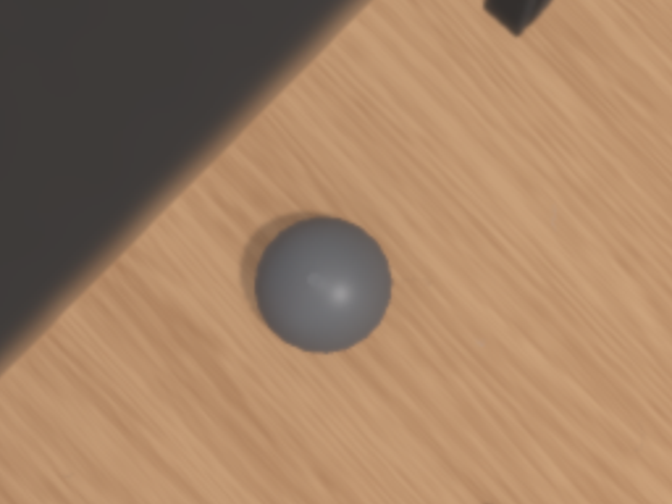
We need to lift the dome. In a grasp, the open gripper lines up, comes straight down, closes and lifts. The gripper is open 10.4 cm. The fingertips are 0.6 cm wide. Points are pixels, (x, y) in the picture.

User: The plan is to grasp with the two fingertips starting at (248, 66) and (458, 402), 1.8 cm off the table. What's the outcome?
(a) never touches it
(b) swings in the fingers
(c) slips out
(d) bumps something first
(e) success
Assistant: a
